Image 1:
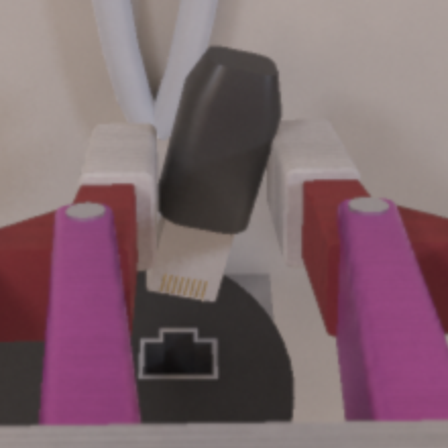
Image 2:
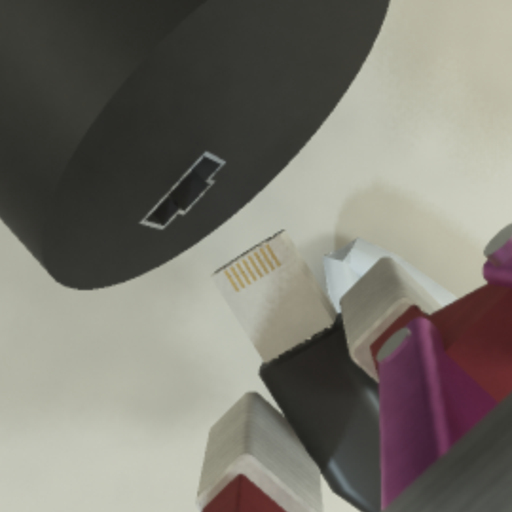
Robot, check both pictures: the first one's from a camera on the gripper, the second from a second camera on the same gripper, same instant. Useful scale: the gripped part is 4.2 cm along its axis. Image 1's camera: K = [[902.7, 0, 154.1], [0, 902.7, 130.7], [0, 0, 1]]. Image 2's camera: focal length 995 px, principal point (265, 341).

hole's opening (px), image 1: (178, 358)
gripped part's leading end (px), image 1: (179, 285)
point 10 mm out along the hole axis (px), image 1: (177, 321)
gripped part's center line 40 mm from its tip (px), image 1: (239, 71)
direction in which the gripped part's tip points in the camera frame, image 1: [-0.22, 0.89, 0.41]
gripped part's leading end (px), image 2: (247, 251)
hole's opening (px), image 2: (183, 191)
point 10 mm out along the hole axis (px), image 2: (231, 242)
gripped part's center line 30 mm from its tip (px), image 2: (356, 425)
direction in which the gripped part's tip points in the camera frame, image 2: [-0.53, -0.84, -0.11]
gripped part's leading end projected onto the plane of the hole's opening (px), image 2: (199, 200)
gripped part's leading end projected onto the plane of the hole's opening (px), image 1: (180, 324)
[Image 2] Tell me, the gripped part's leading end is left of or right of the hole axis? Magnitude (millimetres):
right, 1 mm
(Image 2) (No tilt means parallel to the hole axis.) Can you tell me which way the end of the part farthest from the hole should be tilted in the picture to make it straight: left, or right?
Right
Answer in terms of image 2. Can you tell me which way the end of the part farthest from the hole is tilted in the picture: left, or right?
Left
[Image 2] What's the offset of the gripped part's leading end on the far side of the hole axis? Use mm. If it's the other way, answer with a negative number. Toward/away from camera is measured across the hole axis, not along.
7
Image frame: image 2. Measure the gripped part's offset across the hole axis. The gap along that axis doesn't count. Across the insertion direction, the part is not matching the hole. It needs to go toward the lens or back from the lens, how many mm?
Toward the lens, 7 mm.
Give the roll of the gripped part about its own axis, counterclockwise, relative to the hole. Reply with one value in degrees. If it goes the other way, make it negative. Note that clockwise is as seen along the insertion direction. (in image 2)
1
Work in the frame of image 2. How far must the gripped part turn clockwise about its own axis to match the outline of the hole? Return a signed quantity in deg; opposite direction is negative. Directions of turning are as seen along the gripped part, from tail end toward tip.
1
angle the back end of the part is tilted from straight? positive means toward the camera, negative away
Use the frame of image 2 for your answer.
-17°
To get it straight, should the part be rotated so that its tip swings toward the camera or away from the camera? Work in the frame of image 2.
Away from the camera
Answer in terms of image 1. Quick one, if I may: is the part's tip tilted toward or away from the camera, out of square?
Toward
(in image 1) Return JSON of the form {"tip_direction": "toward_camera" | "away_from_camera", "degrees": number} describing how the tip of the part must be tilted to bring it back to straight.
{"tip_direction": "away_from_camera", "degrees": 15}
